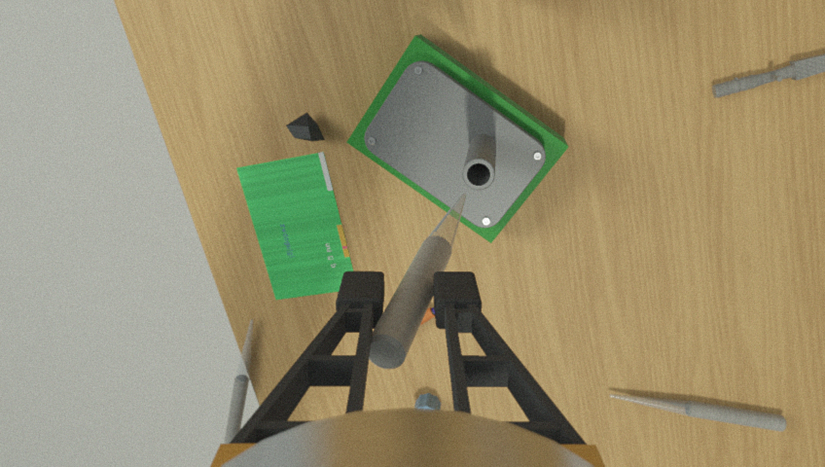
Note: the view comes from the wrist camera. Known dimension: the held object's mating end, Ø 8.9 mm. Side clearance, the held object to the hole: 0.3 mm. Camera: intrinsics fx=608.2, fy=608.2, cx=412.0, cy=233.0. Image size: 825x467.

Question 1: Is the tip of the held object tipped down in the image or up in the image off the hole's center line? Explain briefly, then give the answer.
Tip at (463, 195)
50 mm back along its center line: (433, 255)
If it were straight, that would be at (453, 243)
The difference has a component of 14.2 px down in the image
At about 3.2 px/mm, that's 14.2 / 3.2 = 4.4 mm
Its tail end leans asin(4.4 / 50) = 5° that way, so its tip points up in the image
Answer: Up
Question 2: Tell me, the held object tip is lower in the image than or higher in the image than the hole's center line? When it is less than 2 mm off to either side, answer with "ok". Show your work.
Tip at (463, 195), hole at (478, 174)
Gap along the axis ≈ 28.1 mm
Pushed straight in, it lands at (468, 176)
Its miss has a component of 2.4 px down in the image
Scale that way ≈ 2.38 px/mm
Offset = 2.4 / 2.38 = 1.0 mm
Answer: ok
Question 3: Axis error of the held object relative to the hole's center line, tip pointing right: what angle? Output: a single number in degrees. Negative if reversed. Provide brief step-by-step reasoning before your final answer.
Tip at (463, 195)
50 mm back along its center line: (433, 255)
If it were straight, that would be at (453, 243)
The difference has a component of 19.8 px left
At about 3.42 px/mm, that's 19.8 / 3.42 = 5.8 mm
Its tail end leans asin(5.8 / 50) = 7° that way, so its tip points right
Answer: 7
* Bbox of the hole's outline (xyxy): [466, 163, 490, 185]
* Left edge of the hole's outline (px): (466, 174)
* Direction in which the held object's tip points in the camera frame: [0.25, -0.41, 0.88]
